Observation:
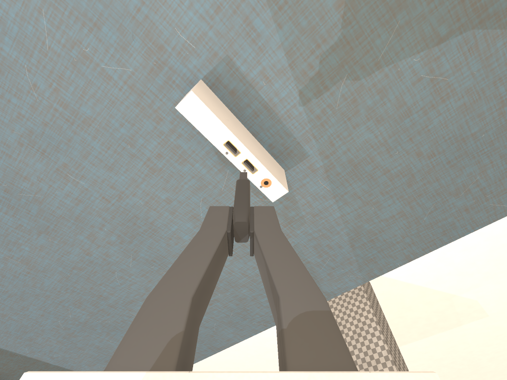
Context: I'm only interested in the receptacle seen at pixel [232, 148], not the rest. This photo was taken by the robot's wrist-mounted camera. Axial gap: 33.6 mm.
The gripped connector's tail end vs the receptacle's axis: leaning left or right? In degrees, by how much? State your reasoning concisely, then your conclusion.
Leading end at (243, 180)
30 mm back along its center line: (242, 207)
If it were straight, that would be at (241, 212)
The difference has a component of 0.0 px right
At about 1.95 px/mm, that's 0.0 / 1.95 = 0.0 mm
Its tail end leans asin(0.0 / 30) = 0° that way
Answer: 0°
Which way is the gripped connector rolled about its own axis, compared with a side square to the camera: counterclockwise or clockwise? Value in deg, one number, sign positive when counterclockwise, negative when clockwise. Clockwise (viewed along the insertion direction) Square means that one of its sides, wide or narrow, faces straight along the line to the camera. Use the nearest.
3
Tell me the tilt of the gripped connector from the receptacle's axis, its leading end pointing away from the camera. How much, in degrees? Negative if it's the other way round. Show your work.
If it were straight, the gripped connector would be seen about 32° from end-on
It's seen about 27° from end-on
Its tail end leans 32 - 27 = 5° towards the camera, so its leading end points away from the camera
Answer: 5
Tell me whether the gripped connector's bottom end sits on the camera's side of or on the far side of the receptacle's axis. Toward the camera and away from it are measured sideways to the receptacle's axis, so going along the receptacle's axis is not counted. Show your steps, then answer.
Leading end at (243, 180), receptacle at (232, 148)
Gap along the axis ≈ 33.6 mm
Pushed straight in, it lands at (245, 155)
Its miss has a component of 5.6 px away from the camera
Scale that way ≈ 1.27 px/mm
Offset = 5.6 / 1.27 = 4.4 mm
Answer: Far side
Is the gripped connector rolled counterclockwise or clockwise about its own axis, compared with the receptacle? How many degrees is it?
Clockwise, 41°
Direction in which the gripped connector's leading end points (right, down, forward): [-0.01, -0.49, 0.87]
